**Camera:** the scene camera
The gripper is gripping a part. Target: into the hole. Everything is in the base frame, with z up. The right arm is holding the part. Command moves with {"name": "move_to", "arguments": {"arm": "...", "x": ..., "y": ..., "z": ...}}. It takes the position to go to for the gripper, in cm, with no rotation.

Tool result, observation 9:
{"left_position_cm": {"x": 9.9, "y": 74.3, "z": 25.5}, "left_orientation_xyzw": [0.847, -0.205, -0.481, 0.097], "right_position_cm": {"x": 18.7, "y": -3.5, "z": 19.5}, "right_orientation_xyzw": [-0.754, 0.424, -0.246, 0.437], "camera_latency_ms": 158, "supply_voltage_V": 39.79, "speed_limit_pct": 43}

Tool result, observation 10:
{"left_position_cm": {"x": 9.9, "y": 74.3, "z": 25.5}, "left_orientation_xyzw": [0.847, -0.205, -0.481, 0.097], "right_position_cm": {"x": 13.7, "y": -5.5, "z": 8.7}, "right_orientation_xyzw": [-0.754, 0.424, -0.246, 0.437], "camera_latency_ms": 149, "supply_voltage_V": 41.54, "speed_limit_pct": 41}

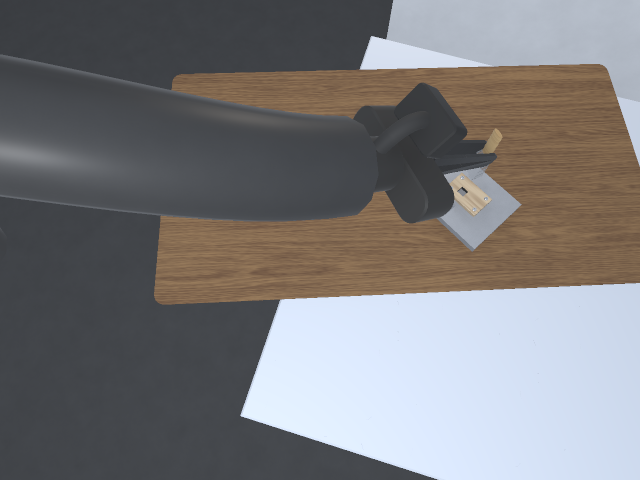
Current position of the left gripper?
{"x": 9.9, "y": 74.3, "z": 25.5}
